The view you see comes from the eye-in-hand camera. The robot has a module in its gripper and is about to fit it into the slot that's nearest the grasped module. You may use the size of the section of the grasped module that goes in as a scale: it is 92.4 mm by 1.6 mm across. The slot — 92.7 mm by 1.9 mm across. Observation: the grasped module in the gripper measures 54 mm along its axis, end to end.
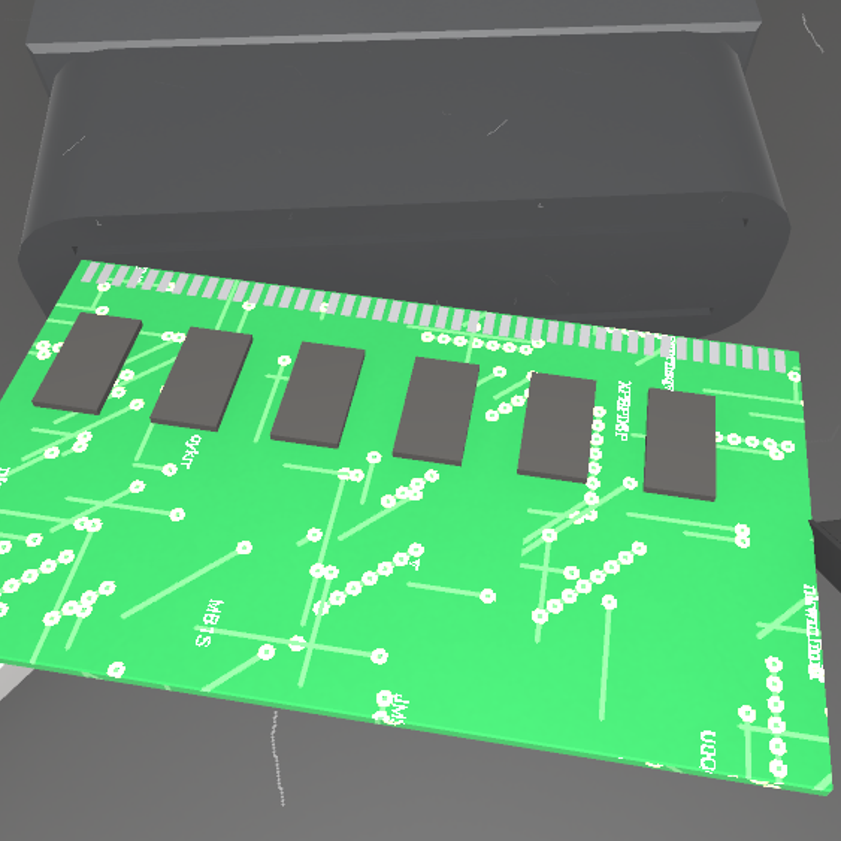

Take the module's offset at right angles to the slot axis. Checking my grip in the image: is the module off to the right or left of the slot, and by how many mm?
Right, 1.3 mm

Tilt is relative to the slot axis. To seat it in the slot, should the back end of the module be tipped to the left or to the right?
right

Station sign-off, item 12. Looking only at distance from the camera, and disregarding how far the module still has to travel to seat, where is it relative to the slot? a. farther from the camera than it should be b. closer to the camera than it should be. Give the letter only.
b

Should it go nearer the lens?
No

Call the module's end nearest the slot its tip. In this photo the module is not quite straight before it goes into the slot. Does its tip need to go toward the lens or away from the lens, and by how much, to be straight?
Toward the lens, 8°

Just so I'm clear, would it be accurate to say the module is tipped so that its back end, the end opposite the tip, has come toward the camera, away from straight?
Yes

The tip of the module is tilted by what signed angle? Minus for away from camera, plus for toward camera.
-8°
